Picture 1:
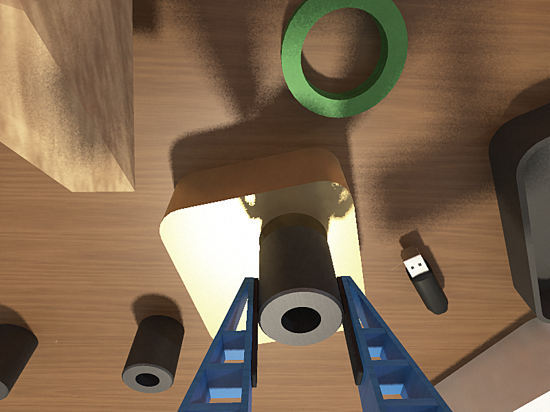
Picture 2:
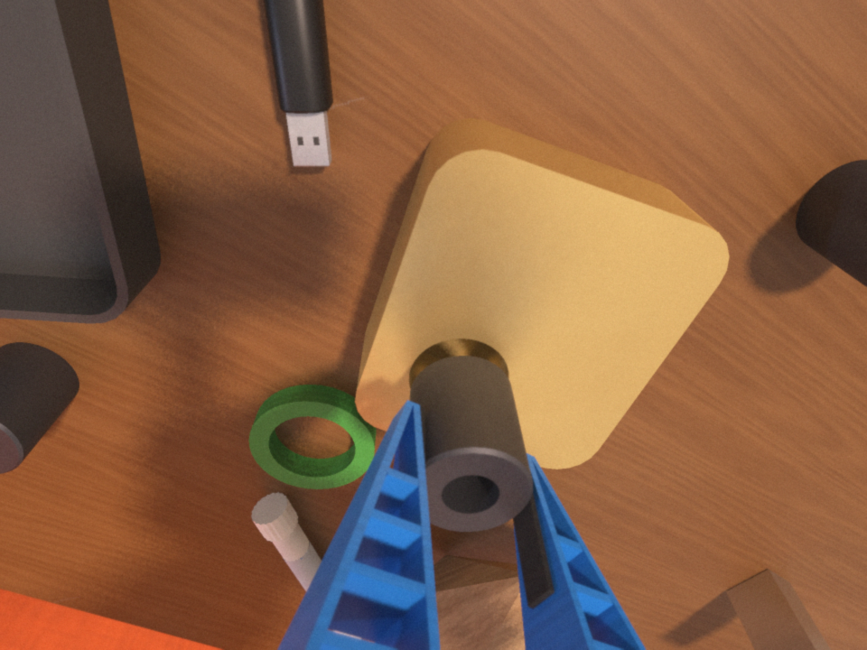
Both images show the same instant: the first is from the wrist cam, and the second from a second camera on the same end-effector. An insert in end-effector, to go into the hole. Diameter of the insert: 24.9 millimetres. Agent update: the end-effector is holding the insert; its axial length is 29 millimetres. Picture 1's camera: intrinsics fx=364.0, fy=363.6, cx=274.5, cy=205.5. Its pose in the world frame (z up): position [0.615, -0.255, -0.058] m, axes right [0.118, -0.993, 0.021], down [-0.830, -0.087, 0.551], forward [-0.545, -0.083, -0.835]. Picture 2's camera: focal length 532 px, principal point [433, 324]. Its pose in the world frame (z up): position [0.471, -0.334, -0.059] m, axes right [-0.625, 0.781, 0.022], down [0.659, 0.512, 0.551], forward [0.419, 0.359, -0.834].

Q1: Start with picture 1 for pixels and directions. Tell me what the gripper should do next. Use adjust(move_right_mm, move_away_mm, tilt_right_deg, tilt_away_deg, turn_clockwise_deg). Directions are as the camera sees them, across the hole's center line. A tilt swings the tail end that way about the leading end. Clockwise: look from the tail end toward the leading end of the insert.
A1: adjust(0.0, -0.2, 0, 0, 0)
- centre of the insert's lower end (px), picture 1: [294, 253]
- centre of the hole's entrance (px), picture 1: [293, 241]
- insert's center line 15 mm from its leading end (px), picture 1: [297, 284]
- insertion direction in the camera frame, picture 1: [-0.02, -0.55, 0.83]
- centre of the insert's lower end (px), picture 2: [460, 396]
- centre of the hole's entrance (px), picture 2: [458, 379]
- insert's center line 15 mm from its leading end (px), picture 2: [465, 442]
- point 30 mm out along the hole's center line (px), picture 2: [467, 472]
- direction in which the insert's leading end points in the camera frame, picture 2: [-0.02, -0.55, 0.83]
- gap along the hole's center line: 7 mm
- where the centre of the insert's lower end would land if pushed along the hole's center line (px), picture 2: [459, 379]
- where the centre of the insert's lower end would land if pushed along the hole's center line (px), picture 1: [293, 241]
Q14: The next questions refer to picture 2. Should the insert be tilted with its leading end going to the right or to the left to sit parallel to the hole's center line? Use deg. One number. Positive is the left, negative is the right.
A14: 0
